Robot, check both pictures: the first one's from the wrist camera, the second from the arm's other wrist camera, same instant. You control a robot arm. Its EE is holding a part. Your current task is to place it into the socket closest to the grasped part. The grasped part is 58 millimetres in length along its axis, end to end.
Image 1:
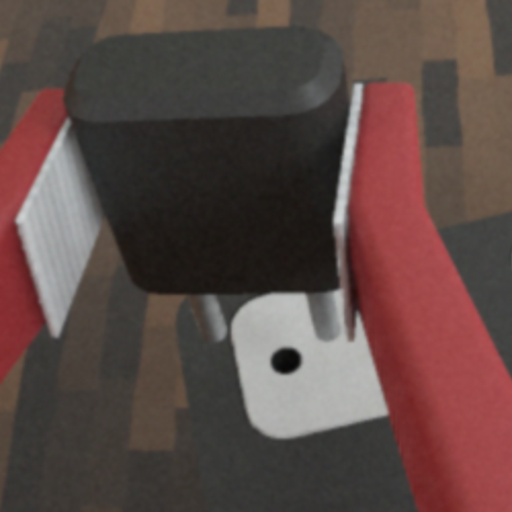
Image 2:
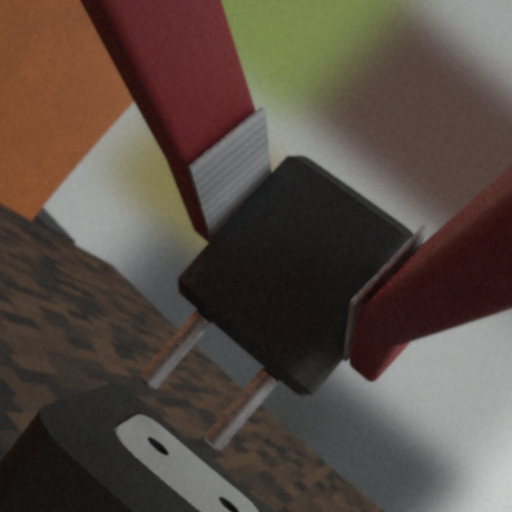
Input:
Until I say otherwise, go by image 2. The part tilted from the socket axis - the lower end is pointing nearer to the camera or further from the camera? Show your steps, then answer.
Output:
If it were straight, the part would be seen about 76° from end-on
It's seen about 81° from end-on
Its top leans 81 - 76 = 5° further from the camera, so its lower end points nearer to the camera
=> Nearer
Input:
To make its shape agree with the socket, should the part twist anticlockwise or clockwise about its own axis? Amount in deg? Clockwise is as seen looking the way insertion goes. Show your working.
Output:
Across its lower end, its midline runs from (140, 376) to (218, 451)
Matched to the socket, that would run from (135, 376) to (221, 450)
So it's rolled about 16° clockwise
=> 16° anticlockwise
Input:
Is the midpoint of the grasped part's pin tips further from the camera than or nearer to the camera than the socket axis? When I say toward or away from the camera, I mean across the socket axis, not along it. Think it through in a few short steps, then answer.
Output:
Image 2: lower end at (178, 413), socket at (193, 476)
Image 1: lower end at (270, 333), socket at (340, 347)
Let g be the gap along the axis, d the offset away from image 2's camera, and s the offset to the right in image 2
s ≈ -10.8 mm
In image 2 it looks 7.7 mm out along the axis: 0.96 g + 0.29 d + 0.01 s = 7.7
In image 1 it looks 4.5 mm out along the axis: 0.53 g + 0.85 d + 0.04 s = 4.5
Solving: g = 7.9 mm, d = 0.9 mm
=> Further
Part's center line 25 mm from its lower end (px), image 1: (242, 232)
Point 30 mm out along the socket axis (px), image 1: (319, 242)
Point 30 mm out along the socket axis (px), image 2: (287, 367)
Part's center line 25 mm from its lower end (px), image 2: (256, 321)
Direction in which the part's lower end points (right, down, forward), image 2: [-0.64, 0.75, -0.17]
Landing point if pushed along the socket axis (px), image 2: (154, 441)
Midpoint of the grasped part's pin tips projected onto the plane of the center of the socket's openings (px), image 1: (278, 358)
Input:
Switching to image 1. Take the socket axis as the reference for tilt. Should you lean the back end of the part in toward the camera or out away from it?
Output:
toward
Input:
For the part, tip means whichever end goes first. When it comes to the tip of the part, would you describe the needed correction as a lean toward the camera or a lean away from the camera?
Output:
Away
